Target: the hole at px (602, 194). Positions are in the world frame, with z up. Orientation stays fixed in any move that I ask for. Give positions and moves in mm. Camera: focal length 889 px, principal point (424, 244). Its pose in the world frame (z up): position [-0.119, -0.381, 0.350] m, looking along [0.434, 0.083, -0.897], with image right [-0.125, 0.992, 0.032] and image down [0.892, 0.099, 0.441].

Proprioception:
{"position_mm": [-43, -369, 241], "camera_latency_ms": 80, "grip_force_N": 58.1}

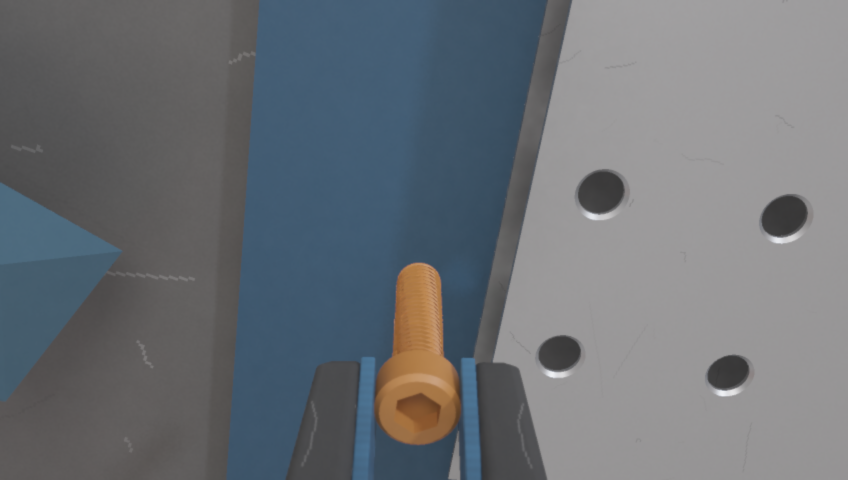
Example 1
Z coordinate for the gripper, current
241 mm
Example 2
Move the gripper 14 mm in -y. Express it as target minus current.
[0, -14, 0]
